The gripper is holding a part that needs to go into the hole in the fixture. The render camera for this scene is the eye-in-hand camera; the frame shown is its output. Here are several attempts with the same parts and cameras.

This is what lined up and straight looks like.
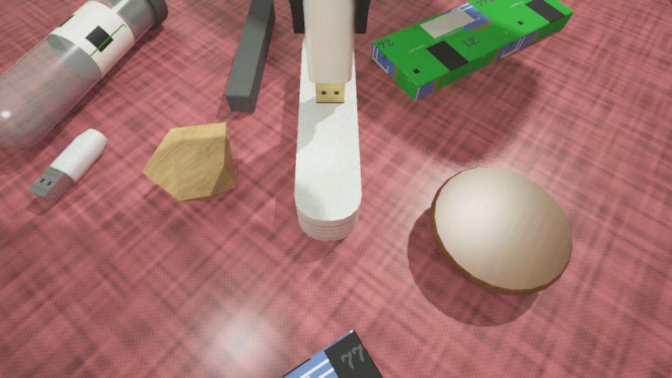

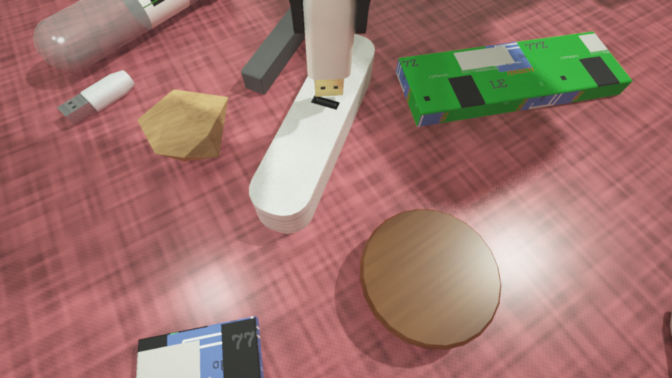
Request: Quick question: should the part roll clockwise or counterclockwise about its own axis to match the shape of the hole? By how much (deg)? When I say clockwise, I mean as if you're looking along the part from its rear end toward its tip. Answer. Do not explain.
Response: clockwise, 24.5°

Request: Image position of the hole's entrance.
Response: (325, 102)

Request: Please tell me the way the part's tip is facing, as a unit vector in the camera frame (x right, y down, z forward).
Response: [-0.03, 0.40, 0.92]

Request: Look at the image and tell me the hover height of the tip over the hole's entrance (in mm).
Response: 4.6 mm

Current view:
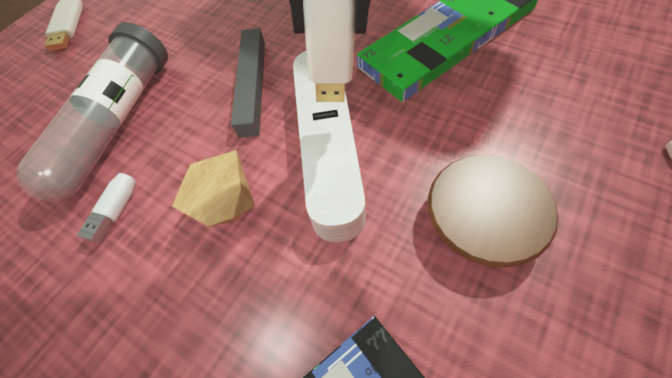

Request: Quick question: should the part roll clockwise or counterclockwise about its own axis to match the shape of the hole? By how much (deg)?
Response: counterclockwise, 6.5°

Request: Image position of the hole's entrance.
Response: (325, 115)

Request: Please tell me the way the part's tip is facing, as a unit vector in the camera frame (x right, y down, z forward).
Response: [-0.01, 0.50, 0.87]

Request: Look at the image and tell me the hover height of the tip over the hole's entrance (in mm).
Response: 16.2 mm

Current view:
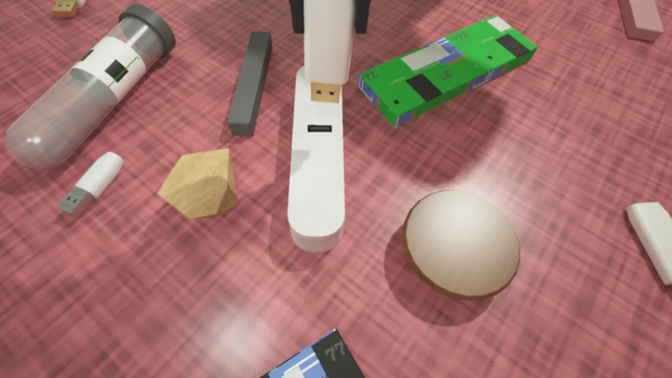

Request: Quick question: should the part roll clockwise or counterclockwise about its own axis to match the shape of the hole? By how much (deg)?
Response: counterclockwise, 4.0°

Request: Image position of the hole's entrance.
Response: (319, 128)

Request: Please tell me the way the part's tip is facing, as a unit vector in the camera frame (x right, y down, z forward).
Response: [-0.07, 0.50, 0.86]

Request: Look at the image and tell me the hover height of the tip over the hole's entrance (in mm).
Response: 25.0 mm

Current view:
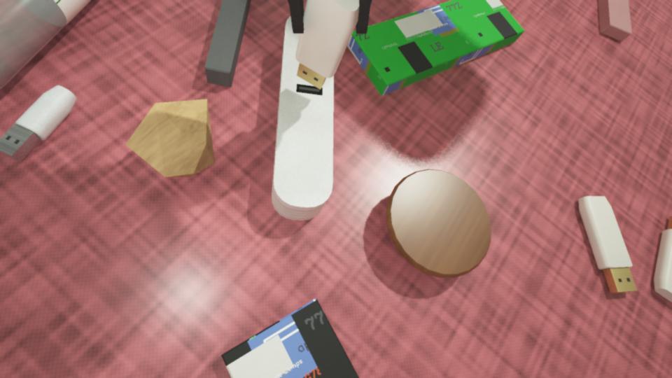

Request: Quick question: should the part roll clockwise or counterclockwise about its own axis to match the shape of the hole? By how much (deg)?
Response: counterclockwise, 24.2°

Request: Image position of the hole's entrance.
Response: (309, 89)

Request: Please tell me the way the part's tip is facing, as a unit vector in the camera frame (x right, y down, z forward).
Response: [-0.23, 0.22, 0.95]

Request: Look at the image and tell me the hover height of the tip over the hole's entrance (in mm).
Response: 9.1 mm

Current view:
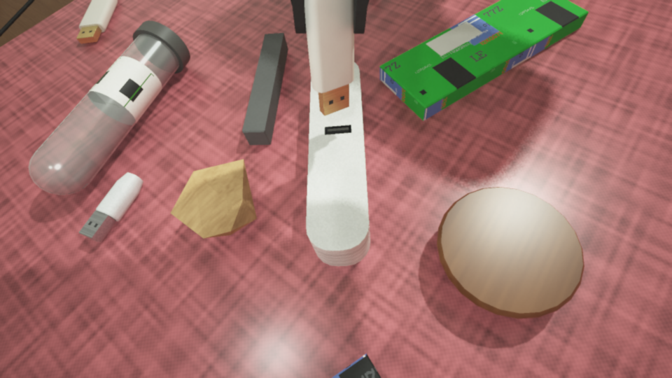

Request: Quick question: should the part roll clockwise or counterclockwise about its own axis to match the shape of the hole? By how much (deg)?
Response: clockwise, 29.7°

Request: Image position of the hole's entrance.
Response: (338, 129)

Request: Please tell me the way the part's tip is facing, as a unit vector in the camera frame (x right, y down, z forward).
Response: [0.04, 0.65, 0.76]

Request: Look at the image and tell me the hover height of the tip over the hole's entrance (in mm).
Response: 13.7 mm

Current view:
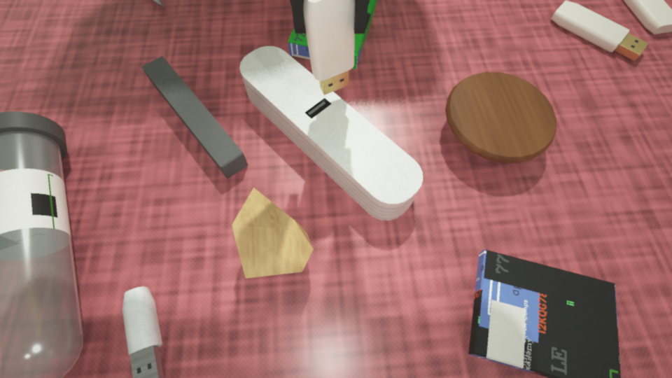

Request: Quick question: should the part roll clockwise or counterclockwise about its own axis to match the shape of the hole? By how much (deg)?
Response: counterclockwise, 19.0°

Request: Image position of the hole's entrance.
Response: (318, 108)

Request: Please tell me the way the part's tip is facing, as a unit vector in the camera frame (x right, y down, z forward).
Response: [0.04, 0.32, 0.95]

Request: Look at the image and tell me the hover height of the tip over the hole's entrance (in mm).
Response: 6.8 mm

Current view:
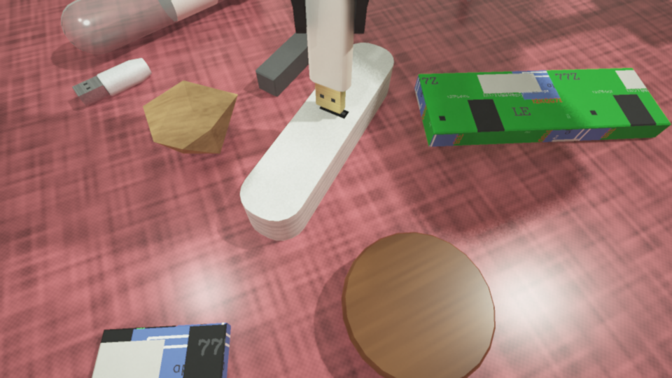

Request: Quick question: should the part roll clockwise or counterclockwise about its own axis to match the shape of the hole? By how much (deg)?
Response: counterclockwise, 3.1°

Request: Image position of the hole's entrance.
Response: (334, 110)

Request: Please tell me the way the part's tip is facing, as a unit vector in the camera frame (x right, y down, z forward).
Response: [-0.01, 0.61, 0.79]

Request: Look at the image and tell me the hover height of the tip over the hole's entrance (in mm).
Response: 2.1 mm
